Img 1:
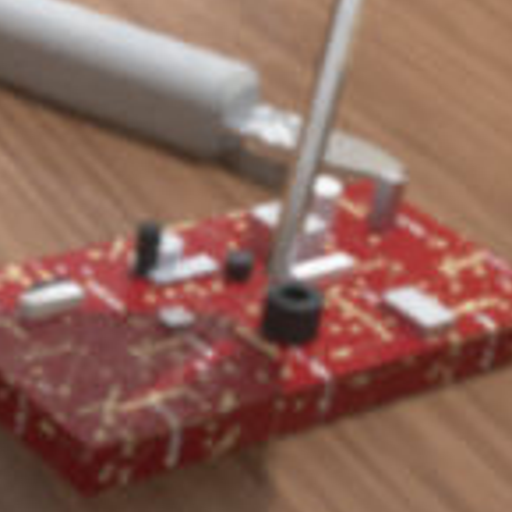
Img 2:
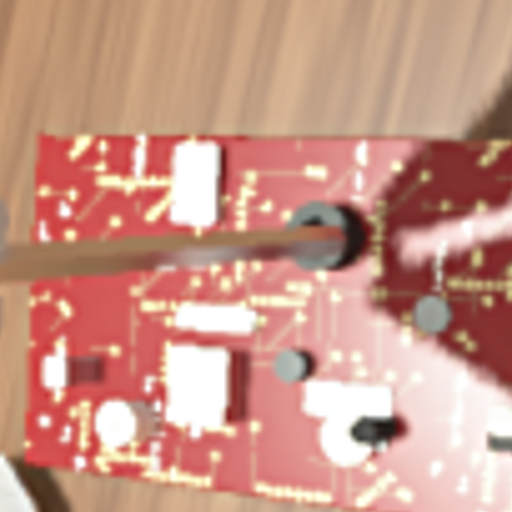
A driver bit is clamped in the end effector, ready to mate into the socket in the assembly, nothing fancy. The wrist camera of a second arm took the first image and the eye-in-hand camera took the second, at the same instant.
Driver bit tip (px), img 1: [276, 278]
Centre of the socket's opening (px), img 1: [295, 294]
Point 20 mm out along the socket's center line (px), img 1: [323, 153]
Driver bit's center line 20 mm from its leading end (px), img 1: [316, 129]
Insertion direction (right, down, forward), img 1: [-0.07, 0.77, 0.63]
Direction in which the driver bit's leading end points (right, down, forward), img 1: [-0.18, 0.86, 0.49]
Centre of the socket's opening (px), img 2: [314, 236]
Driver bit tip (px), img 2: [333, 240]
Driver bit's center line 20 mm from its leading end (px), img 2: [225, 248]
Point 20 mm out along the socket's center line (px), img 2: [236, 230]
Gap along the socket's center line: 2.9 mm
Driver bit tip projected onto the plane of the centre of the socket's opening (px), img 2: [343, 241]
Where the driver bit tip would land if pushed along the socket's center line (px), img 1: [272, 298]
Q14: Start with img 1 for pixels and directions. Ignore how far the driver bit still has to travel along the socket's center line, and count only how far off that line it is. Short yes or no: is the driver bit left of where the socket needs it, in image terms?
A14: Yes
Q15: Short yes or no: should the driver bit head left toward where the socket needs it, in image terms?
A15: No
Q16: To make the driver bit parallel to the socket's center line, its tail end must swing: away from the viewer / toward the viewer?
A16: Toward
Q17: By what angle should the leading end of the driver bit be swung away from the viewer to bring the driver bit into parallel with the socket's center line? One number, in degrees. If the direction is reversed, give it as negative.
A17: 11
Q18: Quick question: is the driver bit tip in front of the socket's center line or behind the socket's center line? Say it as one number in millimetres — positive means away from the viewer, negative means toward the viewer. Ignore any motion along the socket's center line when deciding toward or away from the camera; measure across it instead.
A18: -2.3
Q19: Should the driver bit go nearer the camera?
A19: No
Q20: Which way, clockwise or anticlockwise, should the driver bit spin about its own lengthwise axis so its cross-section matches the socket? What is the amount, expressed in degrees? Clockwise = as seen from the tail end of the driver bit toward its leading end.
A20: Can't tell exactly from this view: probably between 13° clockwise and 24° anticlockwise. A closer look or another angle would help.
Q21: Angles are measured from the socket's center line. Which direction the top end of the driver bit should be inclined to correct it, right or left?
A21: It should be inclined to the left.
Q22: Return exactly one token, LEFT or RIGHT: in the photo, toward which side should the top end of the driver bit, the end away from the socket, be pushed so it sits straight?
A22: LEFT
